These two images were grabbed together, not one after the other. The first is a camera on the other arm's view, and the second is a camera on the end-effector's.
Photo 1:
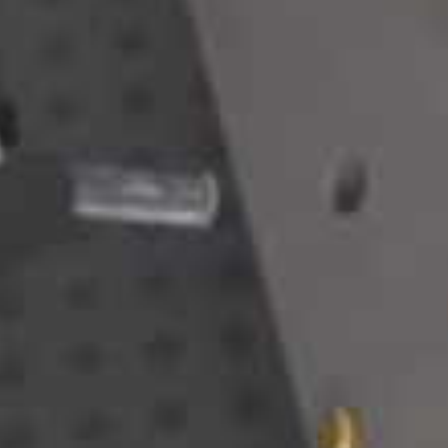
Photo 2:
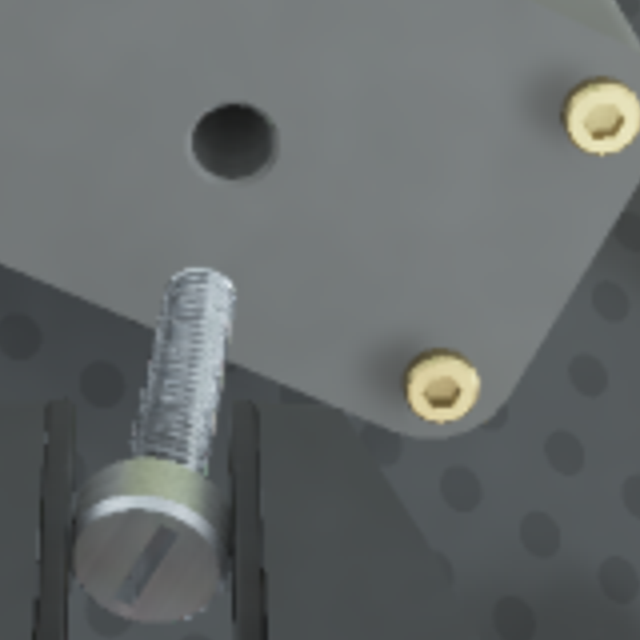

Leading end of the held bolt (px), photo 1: [207, 202]
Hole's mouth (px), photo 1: [345, 184]
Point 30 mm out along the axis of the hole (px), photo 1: [79, 140]
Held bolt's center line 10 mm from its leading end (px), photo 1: [110, 192]
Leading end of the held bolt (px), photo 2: [201, 294]
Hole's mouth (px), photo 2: [232, 144]
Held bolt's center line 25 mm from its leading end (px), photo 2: [148, 552]
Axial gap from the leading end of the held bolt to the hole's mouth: 12.6 mm
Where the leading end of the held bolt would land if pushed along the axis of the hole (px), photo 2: [197, 211]
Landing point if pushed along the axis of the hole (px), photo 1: [315, 218]
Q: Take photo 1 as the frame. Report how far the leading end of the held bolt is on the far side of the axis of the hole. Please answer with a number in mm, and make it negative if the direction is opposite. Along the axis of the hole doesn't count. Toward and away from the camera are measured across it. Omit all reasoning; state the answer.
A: +4.6
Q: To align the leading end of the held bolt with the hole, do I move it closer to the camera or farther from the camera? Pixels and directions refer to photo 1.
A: Closer
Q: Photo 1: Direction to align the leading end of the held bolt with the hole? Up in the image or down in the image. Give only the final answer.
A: Up
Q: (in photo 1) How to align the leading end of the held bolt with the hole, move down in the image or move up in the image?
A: Up
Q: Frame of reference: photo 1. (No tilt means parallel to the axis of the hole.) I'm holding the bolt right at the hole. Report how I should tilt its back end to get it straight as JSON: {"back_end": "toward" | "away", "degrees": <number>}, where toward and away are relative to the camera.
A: {"back_end": "toward", "degrees": 10.3}
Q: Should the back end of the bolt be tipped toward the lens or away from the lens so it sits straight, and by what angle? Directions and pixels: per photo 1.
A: Toward the lens, 10.3°
